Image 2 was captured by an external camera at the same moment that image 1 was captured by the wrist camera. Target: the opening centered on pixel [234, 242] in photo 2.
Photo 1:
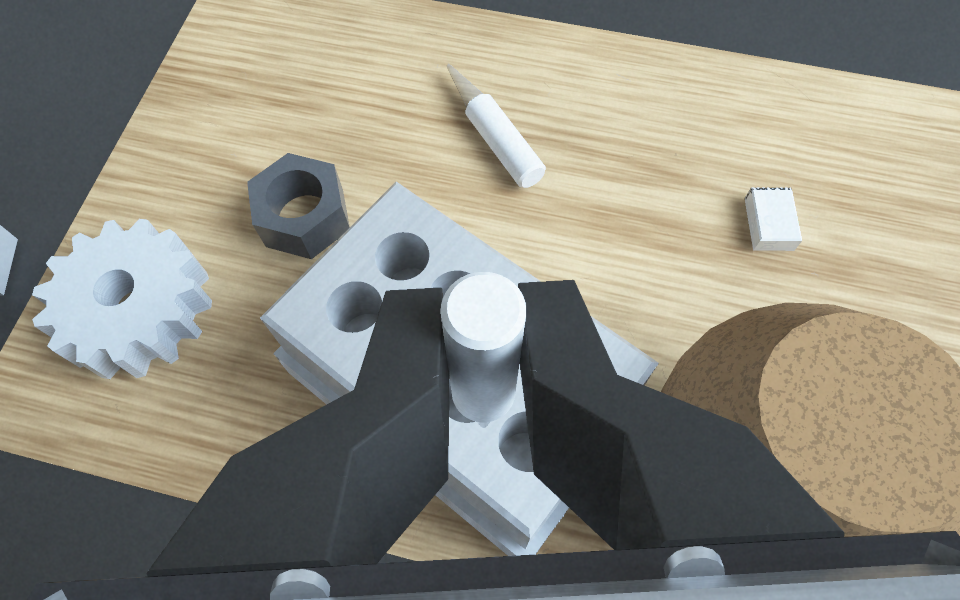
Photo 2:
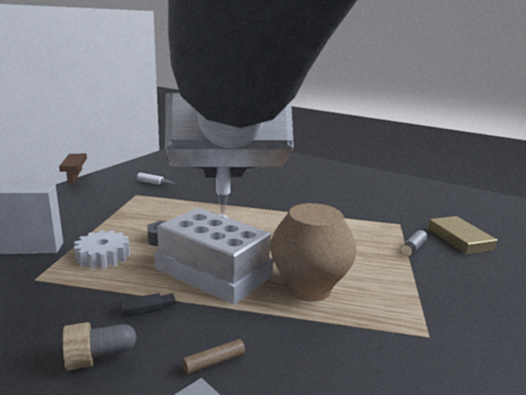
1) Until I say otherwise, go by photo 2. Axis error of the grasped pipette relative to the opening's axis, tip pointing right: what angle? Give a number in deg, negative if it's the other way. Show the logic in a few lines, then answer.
Tip at x=222, y=217
30 mm back along its center line: x=223, y=186
If it were straight, that would be at x=222, y=186
The difference has a component of 0.4 px right
At about 1.15 px/mm, that's 0.4 / 1.15 = 0.3 mm
Its upper end leans asin(0.3 / 30) = 1° that way, so its tip points left
Answer: -1
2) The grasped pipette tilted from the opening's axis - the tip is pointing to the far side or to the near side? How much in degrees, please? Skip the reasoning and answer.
0°
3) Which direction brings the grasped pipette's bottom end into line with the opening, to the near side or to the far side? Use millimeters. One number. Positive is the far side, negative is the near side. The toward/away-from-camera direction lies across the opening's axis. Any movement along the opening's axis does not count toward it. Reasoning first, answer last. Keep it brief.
Photo 2: tip at x=222, y=217, opening at x=234, y=242
Photo 1: tip at x=483, y=423, opening at x=528, y=441
Let g be the gap along the axis, d the offset away from photo 2's camera, and s the offset to the right in photo 2
s ≈ -11.5 mm
In photo 2 it looks 22.1 mm out along the axis: 0.88 g + 0.47 d + 0.01 s = 22.1
In photo 1 it looks 1.6 mm out along the axis: 0.23 g + 0.95 d + 0.2 s = 1.6
Solving: g = 26.5 mm, d = -2.3 mm
Answer: 2.3
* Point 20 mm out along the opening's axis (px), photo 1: x=532, y=421
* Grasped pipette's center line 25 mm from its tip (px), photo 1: x=483, y=390
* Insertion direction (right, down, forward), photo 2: [-0.05, 0.93, 0.37]
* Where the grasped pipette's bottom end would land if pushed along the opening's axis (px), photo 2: x=222, y=243
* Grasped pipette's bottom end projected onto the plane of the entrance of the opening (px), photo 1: x=484, y=449
